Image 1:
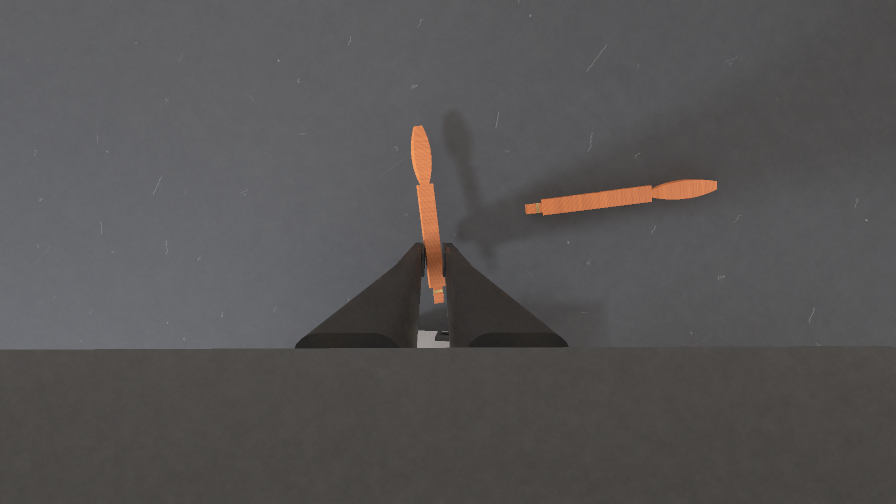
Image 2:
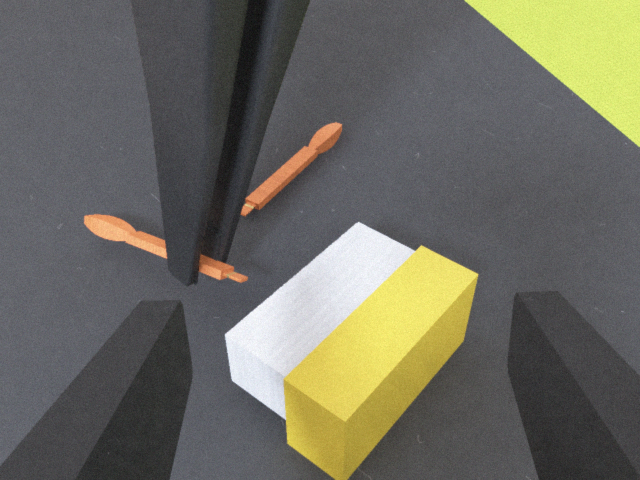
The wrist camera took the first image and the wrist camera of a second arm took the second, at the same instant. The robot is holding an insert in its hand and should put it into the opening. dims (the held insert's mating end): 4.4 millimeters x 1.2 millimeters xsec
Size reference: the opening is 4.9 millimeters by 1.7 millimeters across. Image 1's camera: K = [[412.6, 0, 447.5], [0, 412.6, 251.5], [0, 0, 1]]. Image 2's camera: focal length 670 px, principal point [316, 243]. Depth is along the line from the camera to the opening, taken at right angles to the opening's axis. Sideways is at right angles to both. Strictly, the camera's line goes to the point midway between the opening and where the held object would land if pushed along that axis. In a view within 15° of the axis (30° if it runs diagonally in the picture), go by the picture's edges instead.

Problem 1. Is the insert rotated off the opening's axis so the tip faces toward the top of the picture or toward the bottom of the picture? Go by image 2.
Up
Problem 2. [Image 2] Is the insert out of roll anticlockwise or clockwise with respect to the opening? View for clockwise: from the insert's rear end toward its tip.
Anticlockwise
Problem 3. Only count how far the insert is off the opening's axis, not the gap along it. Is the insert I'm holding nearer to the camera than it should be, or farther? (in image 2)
It's nearer than it should be.
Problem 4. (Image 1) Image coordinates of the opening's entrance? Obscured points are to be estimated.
[445, 333]
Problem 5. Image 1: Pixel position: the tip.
[439, 302]
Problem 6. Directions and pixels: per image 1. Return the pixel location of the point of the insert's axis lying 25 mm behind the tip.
[432, 247]
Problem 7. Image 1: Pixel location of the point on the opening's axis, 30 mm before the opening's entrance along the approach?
[443, 270]
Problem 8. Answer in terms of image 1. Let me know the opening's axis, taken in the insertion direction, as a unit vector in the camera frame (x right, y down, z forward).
[0.03, 0.98, 0.21]
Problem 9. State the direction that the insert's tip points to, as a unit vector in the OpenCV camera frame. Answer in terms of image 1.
[0.12, 0.99, 0.08]
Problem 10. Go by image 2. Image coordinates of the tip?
[244, 280]
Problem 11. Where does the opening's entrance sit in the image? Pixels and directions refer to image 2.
[284, 304]
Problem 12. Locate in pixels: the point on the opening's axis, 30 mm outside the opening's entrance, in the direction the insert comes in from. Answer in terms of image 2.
[218, 263]
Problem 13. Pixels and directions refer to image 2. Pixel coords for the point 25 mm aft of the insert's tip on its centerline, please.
[188, 258]
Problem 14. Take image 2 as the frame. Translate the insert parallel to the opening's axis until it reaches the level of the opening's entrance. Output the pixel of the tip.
[279, 302]
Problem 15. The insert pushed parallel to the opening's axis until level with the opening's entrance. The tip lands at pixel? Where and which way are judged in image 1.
[440, 336]
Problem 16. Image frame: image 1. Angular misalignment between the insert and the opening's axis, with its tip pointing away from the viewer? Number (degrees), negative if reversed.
-8
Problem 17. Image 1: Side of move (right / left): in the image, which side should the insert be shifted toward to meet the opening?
Right
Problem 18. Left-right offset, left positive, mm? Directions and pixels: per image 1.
2 mm
